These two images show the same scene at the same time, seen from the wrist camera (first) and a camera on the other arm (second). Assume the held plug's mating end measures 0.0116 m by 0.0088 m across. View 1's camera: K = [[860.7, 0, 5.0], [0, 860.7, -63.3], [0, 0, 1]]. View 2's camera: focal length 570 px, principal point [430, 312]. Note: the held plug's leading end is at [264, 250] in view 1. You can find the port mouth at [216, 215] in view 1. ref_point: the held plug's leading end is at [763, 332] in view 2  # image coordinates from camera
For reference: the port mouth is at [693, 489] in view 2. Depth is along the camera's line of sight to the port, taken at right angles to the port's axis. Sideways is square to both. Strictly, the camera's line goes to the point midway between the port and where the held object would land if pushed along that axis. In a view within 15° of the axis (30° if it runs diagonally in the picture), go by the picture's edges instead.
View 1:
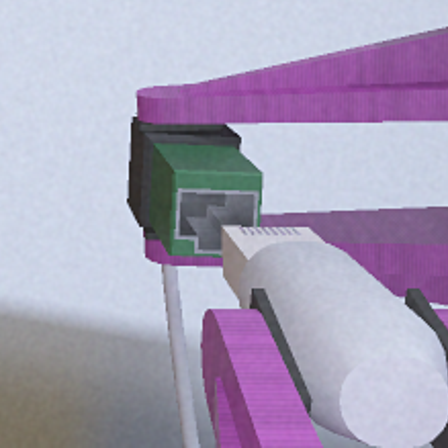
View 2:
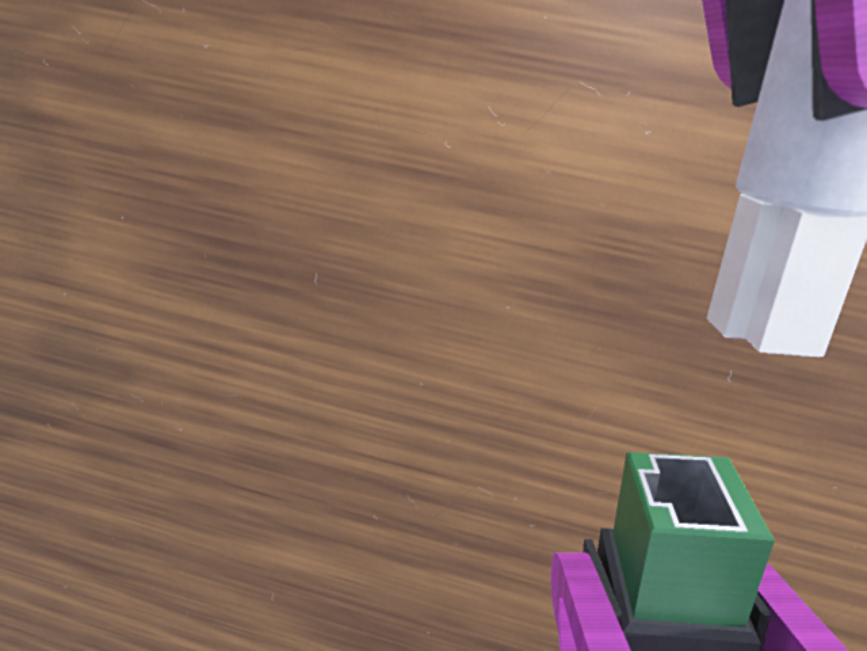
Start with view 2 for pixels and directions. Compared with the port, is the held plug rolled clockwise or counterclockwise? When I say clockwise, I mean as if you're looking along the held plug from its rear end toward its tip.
counterclockwise
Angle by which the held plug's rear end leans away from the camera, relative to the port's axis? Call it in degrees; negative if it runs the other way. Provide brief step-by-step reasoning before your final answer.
Tip at [763, 332]
20 mm back along its center line: [820, 151]
If it were straight, that would be at [812, 152]
The difference has a component of 3.0 px farther from the camera
At about 1.64 px/mm, that's 3.0 / 1.64 = 1.8 mm
Its rear end leans asin(1.8 / 20) = 5° that way, so its tip points closer to the camera
Final answer: 5
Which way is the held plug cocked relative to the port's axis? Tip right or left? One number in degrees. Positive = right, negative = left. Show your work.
Tip at [763, 332]
20 mm back along its center line: [820, 151]
If it were straight, that would be at [812, 152]
The difference has a component of 8.7 px right
At about 11.89 px/mm, that's 8.7 / 11.89 = 0.7 mm
Its rear end leans asin(0.7 / 20) = 2° that way, so its tip points left
Final answer: -2
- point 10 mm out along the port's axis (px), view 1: [235, 238]
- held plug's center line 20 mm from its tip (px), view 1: [314, 308]
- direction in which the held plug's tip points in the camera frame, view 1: [0.02, 0.04, 1.00]
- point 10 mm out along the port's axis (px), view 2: [708, 427]
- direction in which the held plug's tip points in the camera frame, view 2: [-0.06, 0.92, 0.38]
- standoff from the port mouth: 23.3 mm
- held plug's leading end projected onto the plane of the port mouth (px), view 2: [721, 489]
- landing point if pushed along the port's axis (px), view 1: [216, 193]
